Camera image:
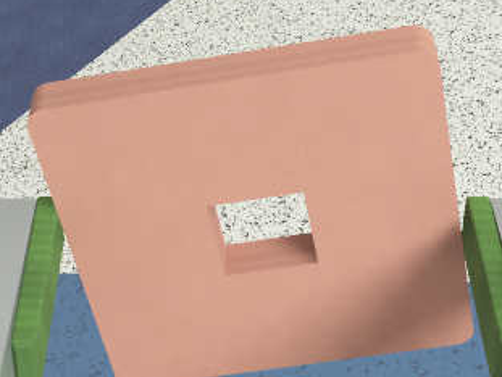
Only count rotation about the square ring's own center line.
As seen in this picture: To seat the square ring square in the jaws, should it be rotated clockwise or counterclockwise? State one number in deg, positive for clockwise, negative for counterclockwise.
11

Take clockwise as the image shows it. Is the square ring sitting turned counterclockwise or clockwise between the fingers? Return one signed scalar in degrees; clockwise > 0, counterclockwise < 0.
-11

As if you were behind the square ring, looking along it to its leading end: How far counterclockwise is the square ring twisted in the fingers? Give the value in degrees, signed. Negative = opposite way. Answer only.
11
